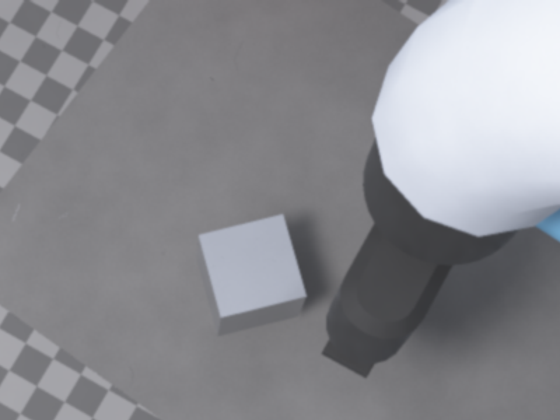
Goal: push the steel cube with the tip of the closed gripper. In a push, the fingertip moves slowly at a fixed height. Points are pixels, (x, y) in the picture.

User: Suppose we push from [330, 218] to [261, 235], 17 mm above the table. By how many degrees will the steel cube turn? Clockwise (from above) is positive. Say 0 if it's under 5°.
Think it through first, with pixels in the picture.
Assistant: In the picture, it goes mostly left.
The center of mass is at [249, 276].
The push's line passes above the center of mass.
Pushing left, above the center of mass, turns it counterclockwise.
Answer: -33
